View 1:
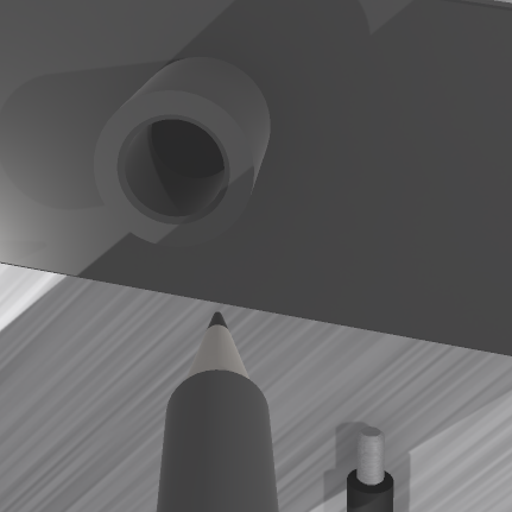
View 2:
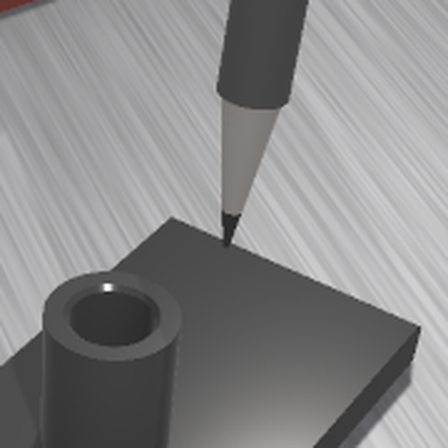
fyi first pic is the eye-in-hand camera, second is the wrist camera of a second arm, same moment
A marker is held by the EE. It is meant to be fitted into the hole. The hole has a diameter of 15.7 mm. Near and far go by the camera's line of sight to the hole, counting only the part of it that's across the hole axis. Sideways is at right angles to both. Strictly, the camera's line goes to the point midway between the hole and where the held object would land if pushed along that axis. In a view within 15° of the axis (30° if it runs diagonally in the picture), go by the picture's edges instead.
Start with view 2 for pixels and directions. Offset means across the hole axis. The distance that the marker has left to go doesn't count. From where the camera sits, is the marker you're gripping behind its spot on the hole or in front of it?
Behind

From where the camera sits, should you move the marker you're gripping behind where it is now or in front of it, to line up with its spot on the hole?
In front

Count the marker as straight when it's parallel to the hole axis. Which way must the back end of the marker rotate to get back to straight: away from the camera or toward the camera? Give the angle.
Toward the camera, 7°

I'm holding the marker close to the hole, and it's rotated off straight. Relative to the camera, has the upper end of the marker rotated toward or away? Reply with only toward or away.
away

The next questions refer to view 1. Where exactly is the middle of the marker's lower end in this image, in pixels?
[217, 315]

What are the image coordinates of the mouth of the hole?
[173, 170]

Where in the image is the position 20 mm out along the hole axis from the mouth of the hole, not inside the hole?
[147, 211]

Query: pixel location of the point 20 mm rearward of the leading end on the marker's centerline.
[217, 384]

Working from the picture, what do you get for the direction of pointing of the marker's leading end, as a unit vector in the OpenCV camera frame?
[0.00, -0.26, 0.97]

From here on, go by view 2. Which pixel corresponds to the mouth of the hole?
[112, 314]

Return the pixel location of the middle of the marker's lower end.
[225, 245]

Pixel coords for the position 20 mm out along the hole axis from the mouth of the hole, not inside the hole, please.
[117, 222]

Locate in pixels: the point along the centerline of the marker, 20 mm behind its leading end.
[245, 137]

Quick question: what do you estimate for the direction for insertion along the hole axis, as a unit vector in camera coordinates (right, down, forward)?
[-0.05, 0.64, 0.76]

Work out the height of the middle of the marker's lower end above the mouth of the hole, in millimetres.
15.5

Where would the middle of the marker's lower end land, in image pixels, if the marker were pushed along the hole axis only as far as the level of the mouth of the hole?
[217, 316]

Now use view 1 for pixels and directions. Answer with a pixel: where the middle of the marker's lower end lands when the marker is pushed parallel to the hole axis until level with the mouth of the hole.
[230, 274]

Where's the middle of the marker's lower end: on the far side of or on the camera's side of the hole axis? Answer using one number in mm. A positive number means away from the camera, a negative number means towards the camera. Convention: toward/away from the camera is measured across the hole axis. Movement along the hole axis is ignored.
11.8

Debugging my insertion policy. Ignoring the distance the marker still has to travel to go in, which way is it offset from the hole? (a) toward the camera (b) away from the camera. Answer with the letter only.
b
